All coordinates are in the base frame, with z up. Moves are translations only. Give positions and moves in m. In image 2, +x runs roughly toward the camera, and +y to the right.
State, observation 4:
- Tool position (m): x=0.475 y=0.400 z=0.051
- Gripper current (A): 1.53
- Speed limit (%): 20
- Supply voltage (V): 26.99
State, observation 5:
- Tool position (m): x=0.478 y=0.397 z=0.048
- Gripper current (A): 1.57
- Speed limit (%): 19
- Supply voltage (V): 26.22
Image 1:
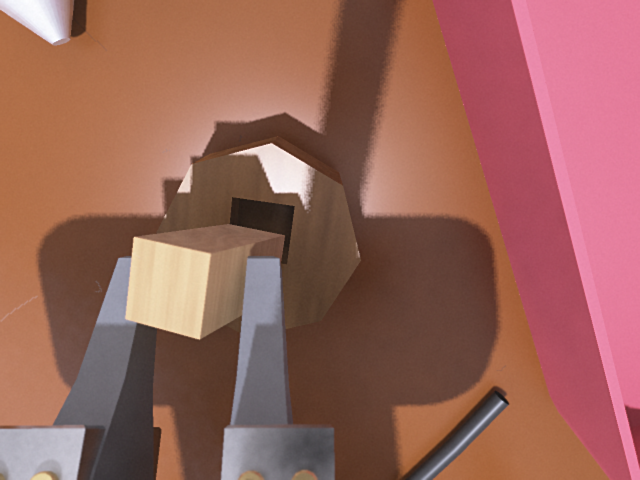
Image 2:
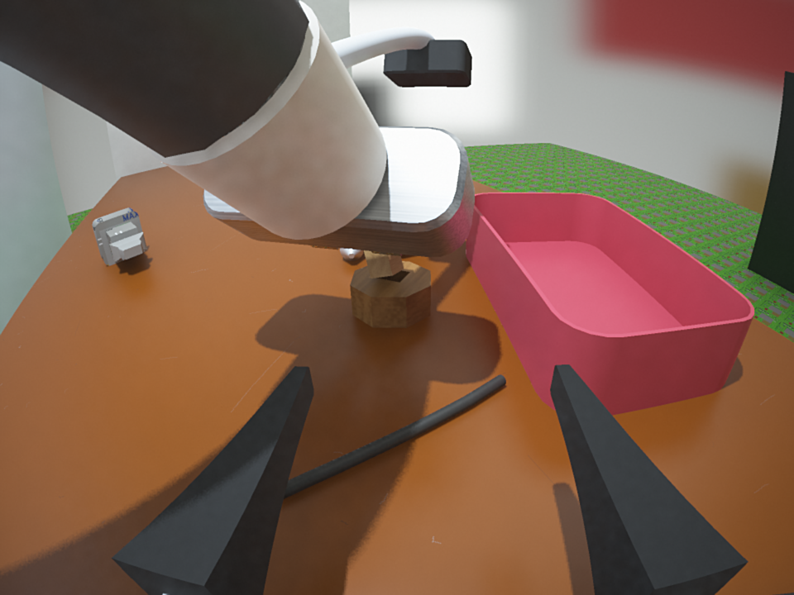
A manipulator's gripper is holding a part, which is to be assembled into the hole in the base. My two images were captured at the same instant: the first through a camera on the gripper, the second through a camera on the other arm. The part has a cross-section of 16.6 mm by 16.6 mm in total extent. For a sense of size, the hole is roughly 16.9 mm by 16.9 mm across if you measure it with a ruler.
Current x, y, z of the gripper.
x=0.478 y=0.397 z=0.048
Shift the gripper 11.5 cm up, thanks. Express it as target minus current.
x=0.000 y=0.000 z=0.115
